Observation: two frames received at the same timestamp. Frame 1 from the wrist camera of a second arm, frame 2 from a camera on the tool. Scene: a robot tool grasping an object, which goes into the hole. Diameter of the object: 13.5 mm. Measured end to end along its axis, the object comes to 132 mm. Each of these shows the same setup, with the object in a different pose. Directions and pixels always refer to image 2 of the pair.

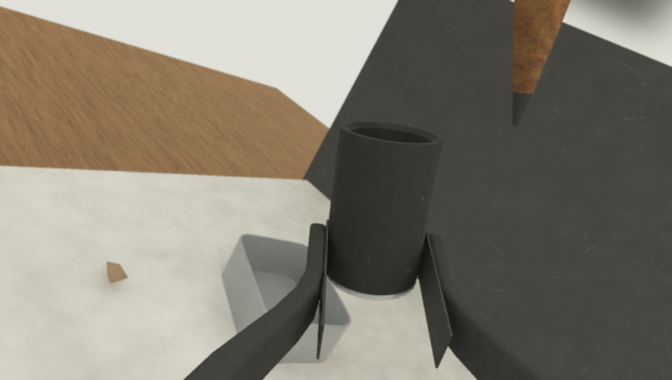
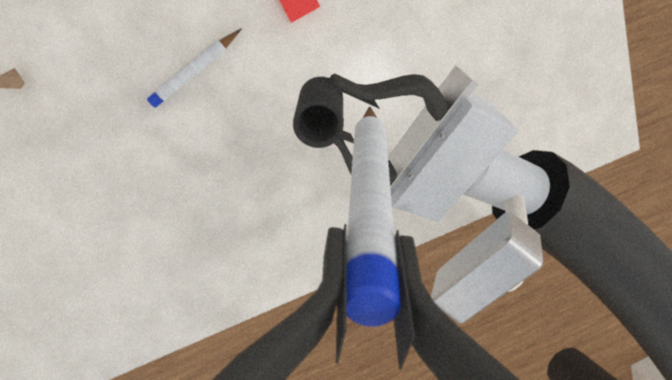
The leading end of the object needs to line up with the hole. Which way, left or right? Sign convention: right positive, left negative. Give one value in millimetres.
-26.6
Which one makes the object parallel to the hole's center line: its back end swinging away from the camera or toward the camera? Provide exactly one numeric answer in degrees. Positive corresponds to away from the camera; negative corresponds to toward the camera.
1
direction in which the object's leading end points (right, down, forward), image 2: [0.07, -0.52, 0.85]
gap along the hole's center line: 7.2 mm

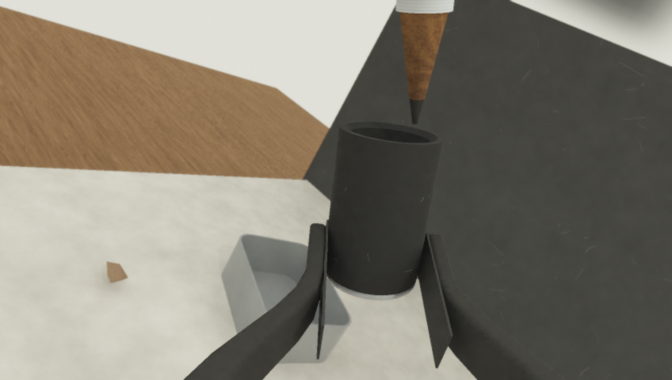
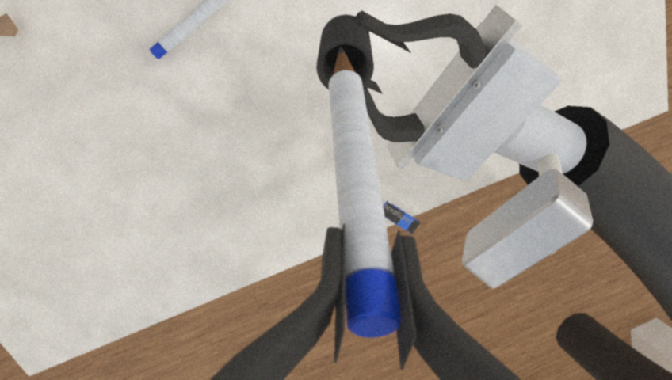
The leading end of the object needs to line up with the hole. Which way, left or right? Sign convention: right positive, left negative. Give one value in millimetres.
2.1
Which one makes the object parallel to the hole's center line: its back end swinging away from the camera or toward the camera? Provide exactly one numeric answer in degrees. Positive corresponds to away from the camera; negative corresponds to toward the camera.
-11
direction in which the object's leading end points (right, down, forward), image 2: [-0.05, -0.74, 0.67]
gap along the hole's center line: 1.6 mm
